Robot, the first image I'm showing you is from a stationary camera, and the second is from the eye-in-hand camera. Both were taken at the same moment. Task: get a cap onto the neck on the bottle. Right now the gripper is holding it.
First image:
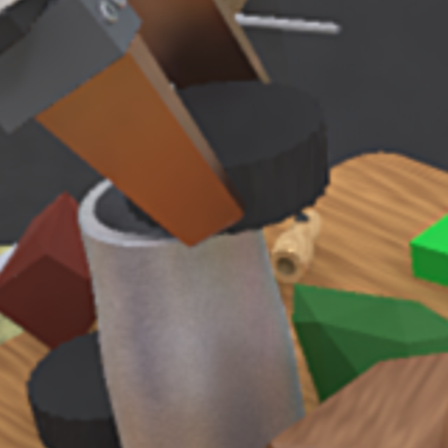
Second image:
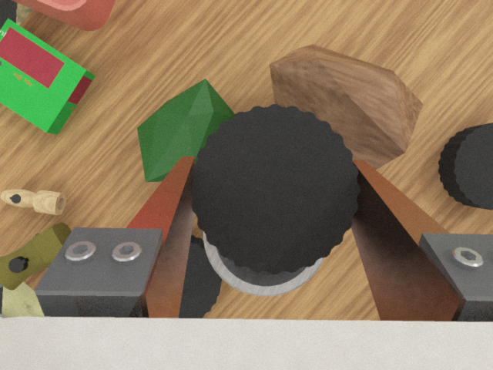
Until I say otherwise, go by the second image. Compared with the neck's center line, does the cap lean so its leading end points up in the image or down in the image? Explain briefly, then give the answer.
Leading end at (271, 188)
10 mm back along its center line: (273, 188)
If it were straight, that would be at (273, 189)
The difference has a component of 1.0 px up in the image
At about 3.16 px/mm, that's 1.0 / 3.16 = 0.3 mm
Its tail end leans asin(0.3 / 10) = 2° that way, so its leading end points down in the image
=> Down

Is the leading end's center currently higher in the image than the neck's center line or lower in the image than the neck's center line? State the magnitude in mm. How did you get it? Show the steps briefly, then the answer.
Leading end at (271, 188), neck at (266, 234)
Gap along the axis ≈ 2.5 mm
Pushed straight on, it lands at (270, 188)
Its miss has a component of 46.8 px up in the image
Scale that way ≈ 2.84 px/mm
Offset = 46.8 / 2.84 = 16.5 mm
=> Higher, 16.5 mm

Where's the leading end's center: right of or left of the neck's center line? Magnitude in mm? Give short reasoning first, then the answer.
Leading end at (271, 188), neck at (266, 234)
Gap along the axis ≈ 2.5 mm
Pushed straight on, it lands at (270, 188)
Its miss has a component of 3.8 px right
Scale that way ≈ 2.85 px/mm
Offset = 3.8 / 2.85 = 1.3 mm
=> Right, 1.3 mm

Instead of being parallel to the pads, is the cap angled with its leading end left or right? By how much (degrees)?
Right, 1°
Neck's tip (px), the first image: (166, 197)
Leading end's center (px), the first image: (228, 187)
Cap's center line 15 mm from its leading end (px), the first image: (220, 130)
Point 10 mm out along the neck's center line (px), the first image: (158, 161)
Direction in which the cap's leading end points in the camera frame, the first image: [0.09, 0.81, 0.57]
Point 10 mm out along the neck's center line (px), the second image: (268, 240)
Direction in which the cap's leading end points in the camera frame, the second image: [0.00, -0.01, 1.00]
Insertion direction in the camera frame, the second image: [-0.02, -0.04, 1.00]
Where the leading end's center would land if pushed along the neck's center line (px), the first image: (230, 196)
